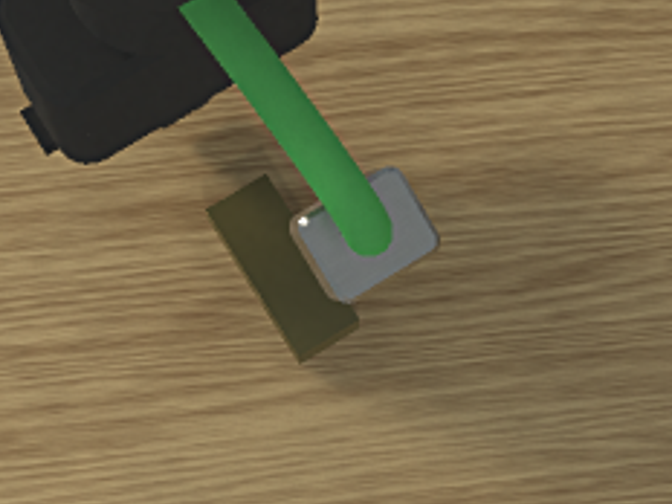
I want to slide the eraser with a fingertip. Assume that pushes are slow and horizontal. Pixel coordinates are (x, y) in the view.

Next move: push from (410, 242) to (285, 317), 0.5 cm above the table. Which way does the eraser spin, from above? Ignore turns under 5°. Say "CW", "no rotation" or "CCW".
CW
